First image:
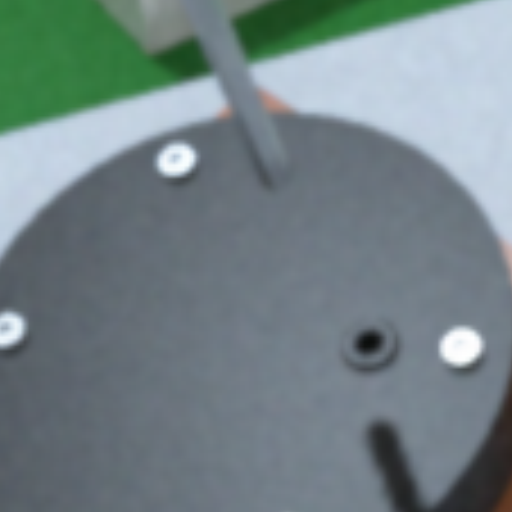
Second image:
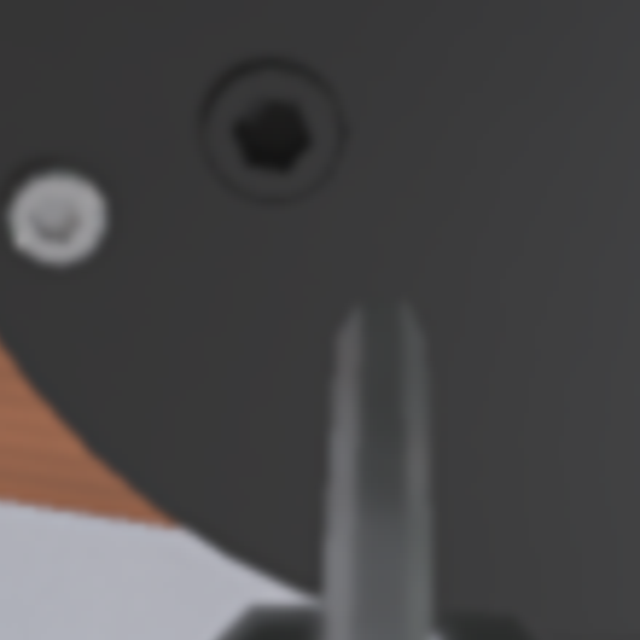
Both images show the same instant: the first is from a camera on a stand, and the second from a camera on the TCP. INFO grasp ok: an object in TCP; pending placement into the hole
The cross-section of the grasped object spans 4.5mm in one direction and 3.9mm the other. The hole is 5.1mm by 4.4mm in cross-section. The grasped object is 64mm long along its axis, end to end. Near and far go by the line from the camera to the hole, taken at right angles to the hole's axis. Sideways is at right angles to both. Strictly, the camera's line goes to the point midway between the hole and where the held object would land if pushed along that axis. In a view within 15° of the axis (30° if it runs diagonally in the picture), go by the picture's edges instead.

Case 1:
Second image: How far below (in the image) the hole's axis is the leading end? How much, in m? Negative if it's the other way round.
0.0018
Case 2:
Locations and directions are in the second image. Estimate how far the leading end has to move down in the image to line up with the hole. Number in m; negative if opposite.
-0.0018
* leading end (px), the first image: (278, 180)
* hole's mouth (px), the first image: (369, 342)
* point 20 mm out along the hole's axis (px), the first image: (339, 268)
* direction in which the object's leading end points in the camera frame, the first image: [0.17, 0.53, 0.83]
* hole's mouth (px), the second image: (272, 135)
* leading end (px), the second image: (381, 337)
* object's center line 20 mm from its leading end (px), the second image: (379, 468)
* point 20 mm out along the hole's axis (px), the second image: (252, 224)
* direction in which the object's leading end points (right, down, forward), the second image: [-0.02, -0.42, 0.91]
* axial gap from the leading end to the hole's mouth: 0.0349 m
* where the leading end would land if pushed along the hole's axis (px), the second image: (396, 164)
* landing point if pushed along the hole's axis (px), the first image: (333, 315)
